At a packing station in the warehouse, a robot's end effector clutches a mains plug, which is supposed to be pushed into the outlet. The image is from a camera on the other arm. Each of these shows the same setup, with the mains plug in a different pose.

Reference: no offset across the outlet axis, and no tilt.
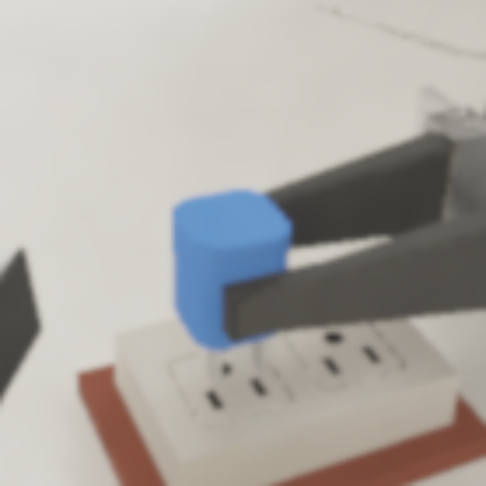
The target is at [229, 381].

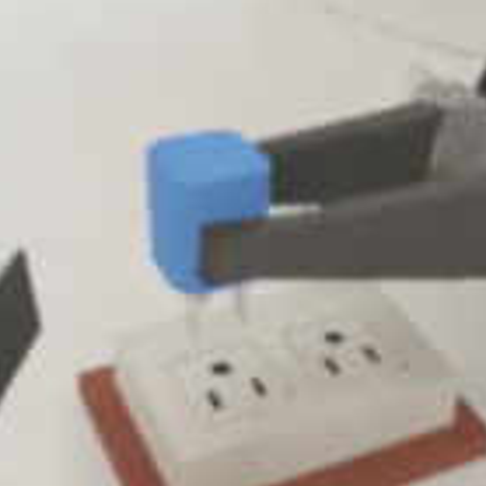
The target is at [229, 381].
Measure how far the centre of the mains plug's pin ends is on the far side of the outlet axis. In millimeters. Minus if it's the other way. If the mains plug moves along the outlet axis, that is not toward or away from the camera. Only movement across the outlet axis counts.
-1.8
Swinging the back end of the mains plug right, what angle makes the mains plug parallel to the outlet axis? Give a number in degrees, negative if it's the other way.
1
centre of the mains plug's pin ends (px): [209, 315]
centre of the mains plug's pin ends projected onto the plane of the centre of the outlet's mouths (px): [209, 386]
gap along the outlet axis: 24.0 mm

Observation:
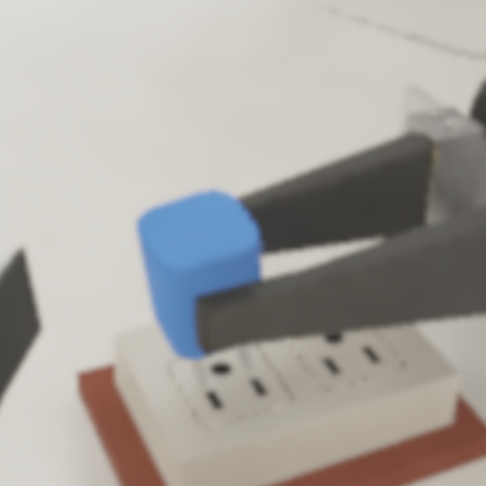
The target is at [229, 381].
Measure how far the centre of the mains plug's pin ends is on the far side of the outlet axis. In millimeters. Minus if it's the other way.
-1.9
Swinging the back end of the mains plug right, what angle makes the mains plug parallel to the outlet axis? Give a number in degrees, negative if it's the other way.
6
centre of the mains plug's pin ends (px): [215, 359]
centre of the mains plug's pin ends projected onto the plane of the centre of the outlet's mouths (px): [215, 386]
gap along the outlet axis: 9.4 mm

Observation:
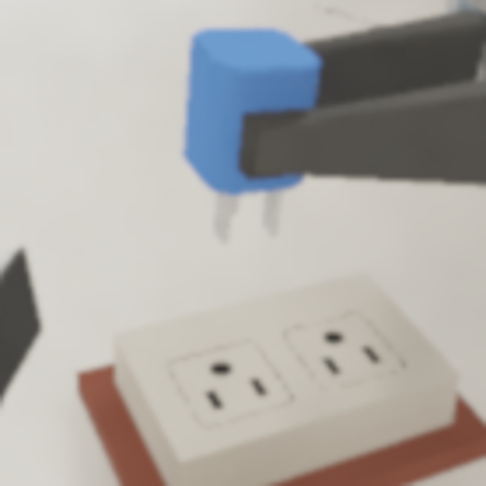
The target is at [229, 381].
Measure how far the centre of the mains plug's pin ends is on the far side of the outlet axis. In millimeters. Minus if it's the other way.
0.9
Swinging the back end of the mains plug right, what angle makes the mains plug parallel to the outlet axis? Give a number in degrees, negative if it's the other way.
-4
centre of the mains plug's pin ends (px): [237, 224]
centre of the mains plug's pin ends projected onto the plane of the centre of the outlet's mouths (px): [235, 379]
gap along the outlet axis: 49.6 mm

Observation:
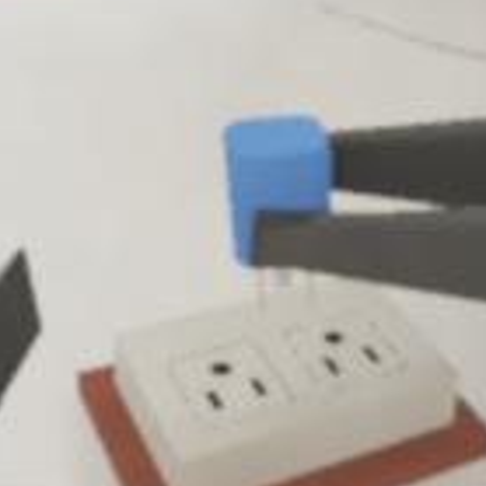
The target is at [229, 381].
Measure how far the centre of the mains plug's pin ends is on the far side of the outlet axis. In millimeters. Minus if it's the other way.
6.2
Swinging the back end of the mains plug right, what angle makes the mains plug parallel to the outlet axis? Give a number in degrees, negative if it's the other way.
5
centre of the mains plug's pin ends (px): [284, 295]
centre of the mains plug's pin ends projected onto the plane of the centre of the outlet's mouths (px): [281, 367]
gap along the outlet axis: 24.6 mm

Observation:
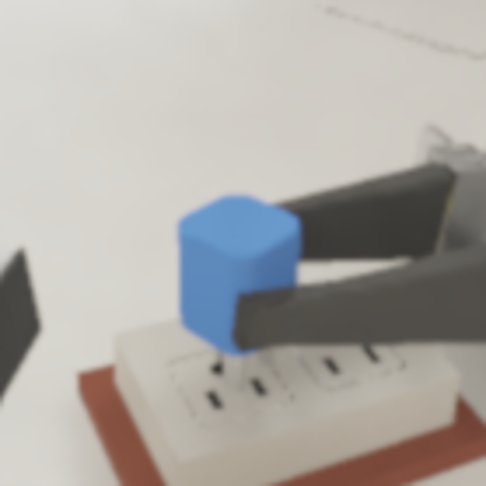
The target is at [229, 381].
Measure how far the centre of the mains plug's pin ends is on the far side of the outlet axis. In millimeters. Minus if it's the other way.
1.1
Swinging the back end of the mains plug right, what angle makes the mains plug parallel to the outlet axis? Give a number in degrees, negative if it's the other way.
0
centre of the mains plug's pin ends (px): [237, 367]
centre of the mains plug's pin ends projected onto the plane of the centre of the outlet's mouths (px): [237, 379]
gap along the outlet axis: 4.2 mm

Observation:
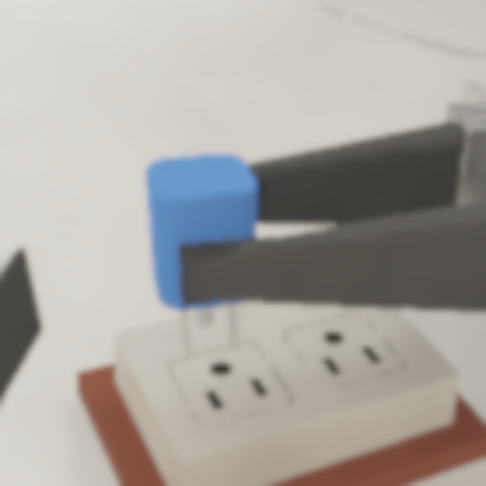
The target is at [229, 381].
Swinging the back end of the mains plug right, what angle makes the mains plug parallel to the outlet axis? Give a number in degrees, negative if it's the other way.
2
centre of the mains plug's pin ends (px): [207, 334]
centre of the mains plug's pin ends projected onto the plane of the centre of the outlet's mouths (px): [208, 380]
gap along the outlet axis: 15.8 mm

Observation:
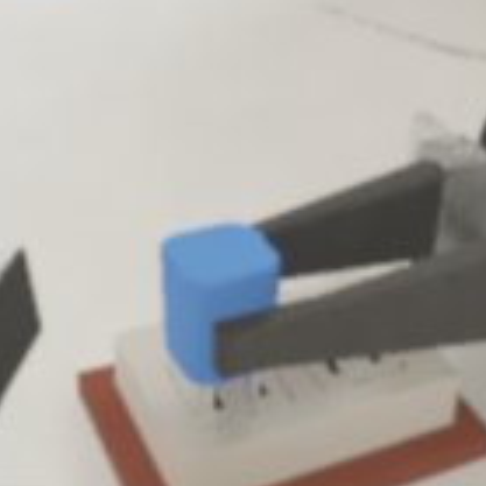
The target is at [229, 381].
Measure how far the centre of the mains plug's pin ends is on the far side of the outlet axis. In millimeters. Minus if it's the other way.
-7.2
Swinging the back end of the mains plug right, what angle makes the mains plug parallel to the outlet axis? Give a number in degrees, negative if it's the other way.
1
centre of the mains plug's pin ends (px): [221, 398]
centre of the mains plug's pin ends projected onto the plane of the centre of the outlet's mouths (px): [221, 399]
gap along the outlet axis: 0.5 mm
